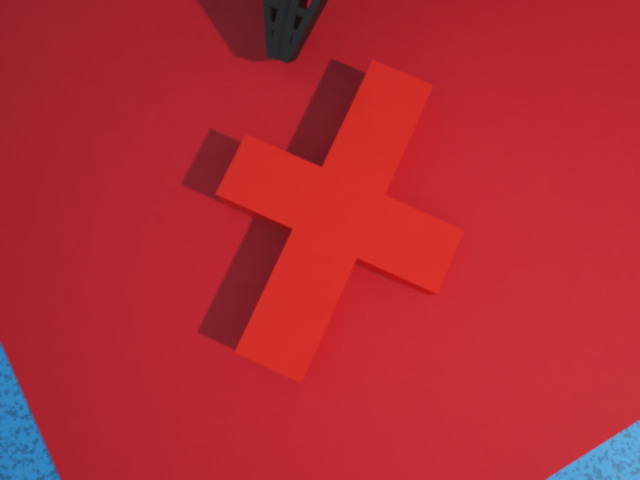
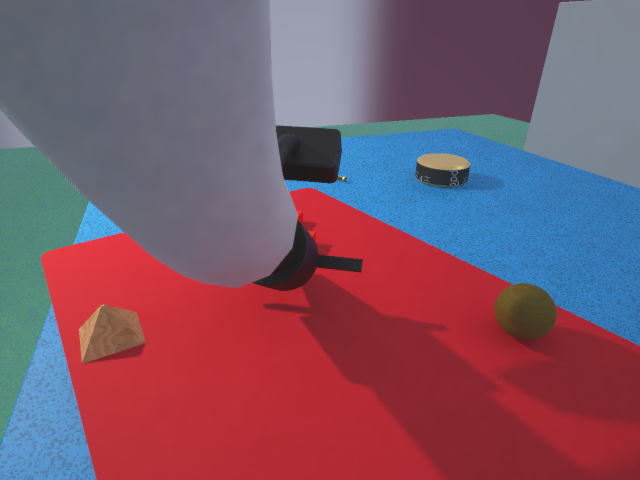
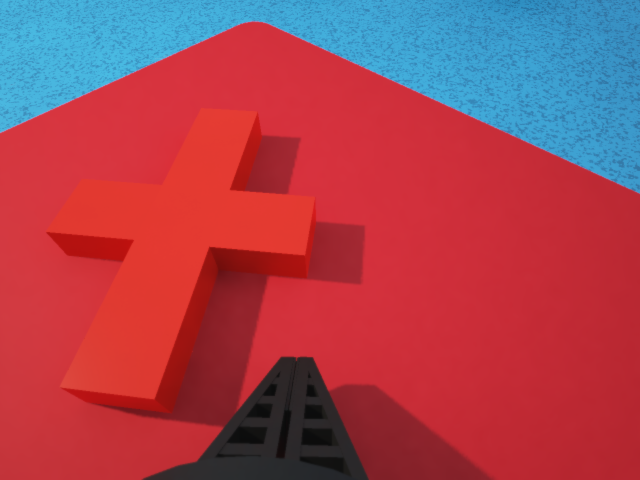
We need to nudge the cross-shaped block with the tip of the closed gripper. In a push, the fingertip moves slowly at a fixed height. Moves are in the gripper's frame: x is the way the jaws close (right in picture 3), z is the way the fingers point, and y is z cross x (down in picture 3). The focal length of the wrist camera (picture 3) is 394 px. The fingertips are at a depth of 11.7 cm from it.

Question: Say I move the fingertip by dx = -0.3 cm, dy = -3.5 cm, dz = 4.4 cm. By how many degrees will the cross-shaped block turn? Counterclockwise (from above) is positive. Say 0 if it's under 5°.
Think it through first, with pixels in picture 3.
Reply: The push goes from (297, 379) to (298, 231).
In picture 3, it goes mostly up.
The center of mass is at (189, 226).
The push's line passes right of the center of mass.
Pushing up, right of the center of mass, turns it counterclockwise.
Answer: 16
